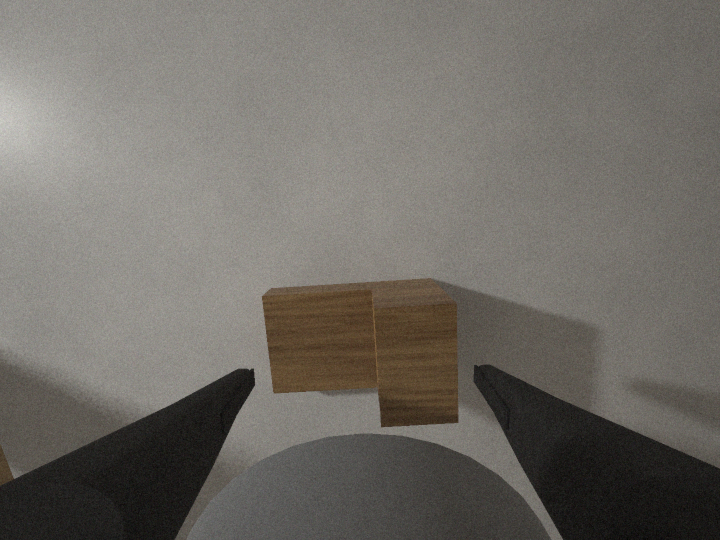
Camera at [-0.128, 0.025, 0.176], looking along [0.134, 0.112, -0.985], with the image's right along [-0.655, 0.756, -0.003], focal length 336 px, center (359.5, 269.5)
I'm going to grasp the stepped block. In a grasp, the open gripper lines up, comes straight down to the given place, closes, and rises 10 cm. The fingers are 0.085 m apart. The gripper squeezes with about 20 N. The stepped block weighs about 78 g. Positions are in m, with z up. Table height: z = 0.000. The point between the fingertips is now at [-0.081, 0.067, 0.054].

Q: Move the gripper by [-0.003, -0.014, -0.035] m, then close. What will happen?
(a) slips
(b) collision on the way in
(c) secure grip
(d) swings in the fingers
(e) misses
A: b

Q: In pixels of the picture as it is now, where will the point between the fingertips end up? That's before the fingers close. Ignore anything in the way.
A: [345, 318]

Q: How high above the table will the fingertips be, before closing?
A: 0.019 m

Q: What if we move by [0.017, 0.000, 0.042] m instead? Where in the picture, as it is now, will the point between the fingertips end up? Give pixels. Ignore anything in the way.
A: [323, 492]

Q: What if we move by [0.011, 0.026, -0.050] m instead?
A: [386, 373]

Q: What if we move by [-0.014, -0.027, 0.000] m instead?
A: [334, 305]

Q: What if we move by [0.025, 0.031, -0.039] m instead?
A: [376, 409]

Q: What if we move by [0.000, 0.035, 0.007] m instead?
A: [433, 439]

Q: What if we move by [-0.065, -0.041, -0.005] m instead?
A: [396, 172]

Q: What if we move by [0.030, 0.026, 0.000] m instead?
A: [362, 464]
